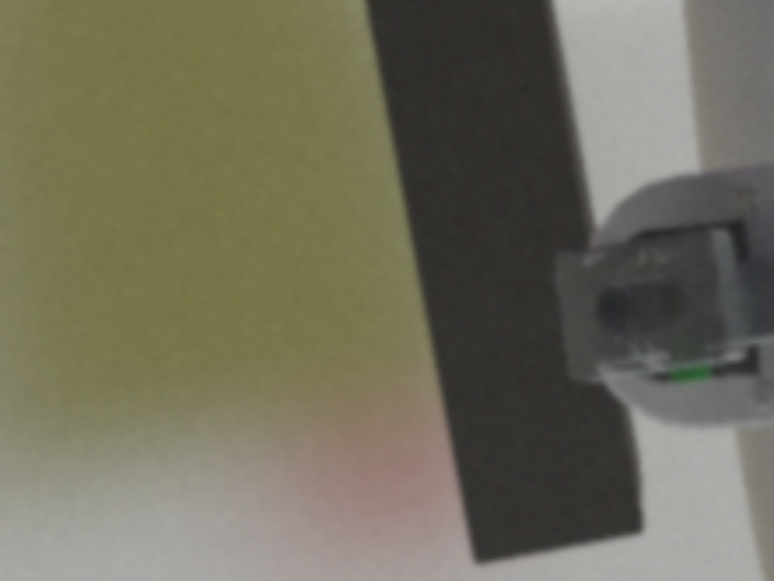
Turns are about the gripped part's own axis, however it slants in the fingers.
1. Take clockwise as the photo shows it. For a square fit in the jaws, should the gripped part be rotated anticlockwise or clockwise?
Clockwise

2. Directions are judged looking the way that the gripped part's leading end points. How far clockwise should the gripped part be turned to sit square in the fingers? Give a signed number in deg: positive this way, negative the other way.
-4
